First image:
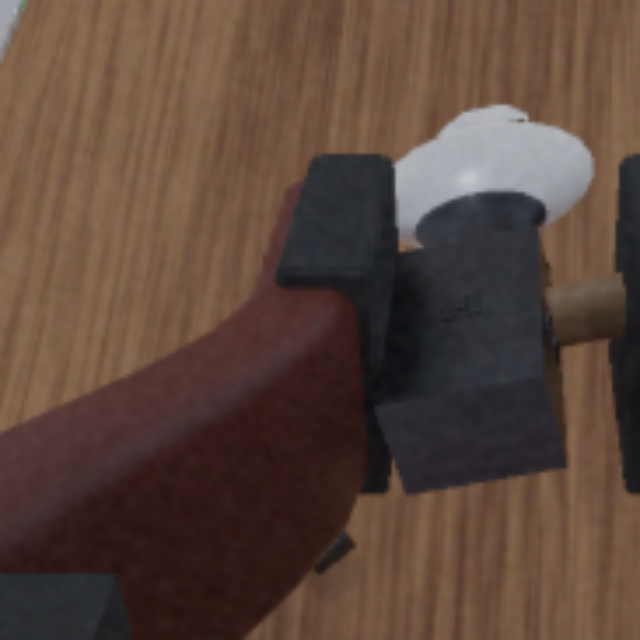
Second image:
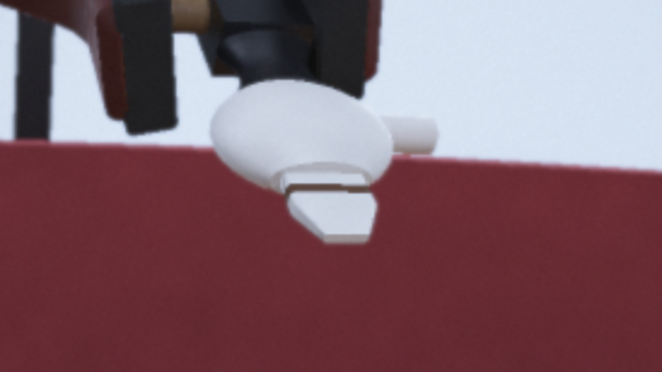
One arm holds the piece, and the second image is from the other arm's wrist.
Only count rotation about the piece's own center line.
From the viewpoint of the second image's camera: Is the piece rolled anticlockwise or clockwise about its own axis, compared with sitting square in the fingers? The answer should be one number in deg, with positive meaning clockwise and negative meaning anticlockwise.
13
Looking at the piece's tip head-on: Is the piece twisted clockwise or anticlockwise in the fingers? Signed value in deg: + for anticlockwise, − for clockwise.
-13
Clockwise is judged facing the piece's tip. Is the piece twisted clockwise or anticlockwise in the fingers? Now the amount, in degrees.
Clockwise, 13 degrees
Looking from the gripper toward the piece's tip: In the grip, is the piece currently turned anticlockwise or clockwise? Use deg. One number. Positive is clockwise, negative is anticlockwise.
-13
